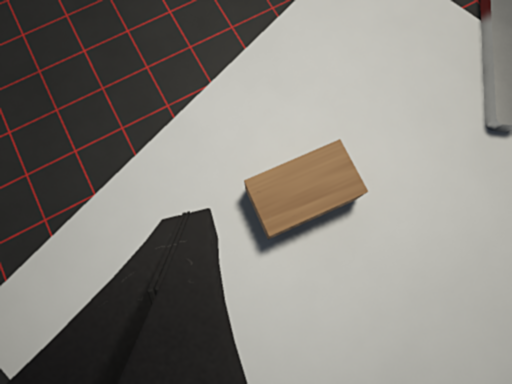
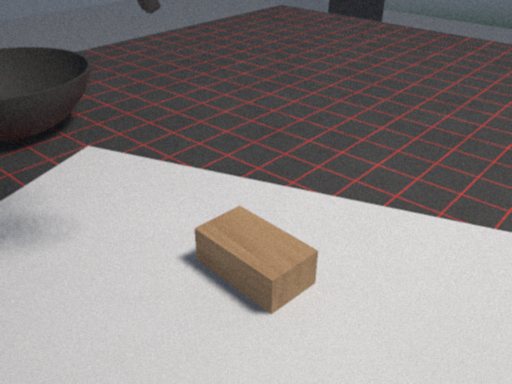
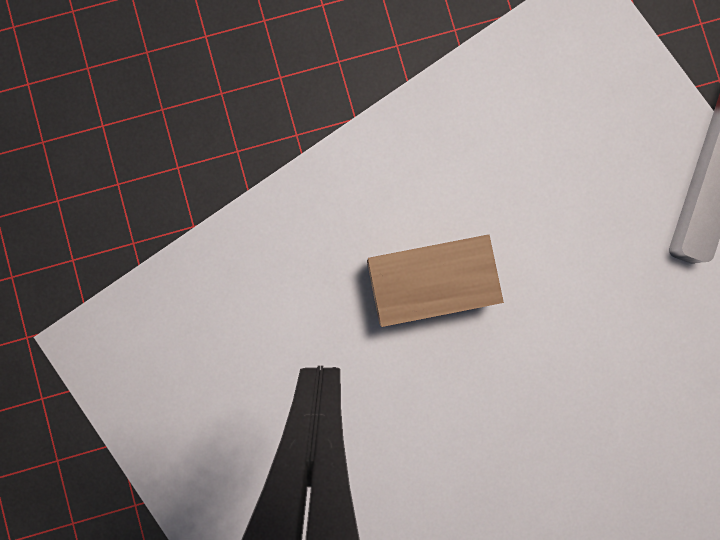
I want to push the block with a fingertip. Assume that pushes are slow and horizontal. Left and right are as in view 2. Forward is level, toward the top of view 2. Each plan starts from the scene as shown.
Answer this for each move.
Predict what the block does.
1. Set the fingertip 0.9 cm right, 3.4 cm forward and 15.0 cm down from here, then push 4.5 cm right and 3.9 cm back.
It slides, and turns clockwise by about 10° (seen from above).
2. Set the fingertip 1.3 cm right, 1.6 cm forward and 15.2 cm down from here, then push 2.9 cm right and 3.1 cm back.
It slides along with almost no turn.
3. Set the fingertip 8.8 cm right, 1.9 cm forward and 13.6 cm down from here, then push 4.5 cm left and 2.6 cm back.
It slides, and turns counterclockwise by about 25° (seen from above).
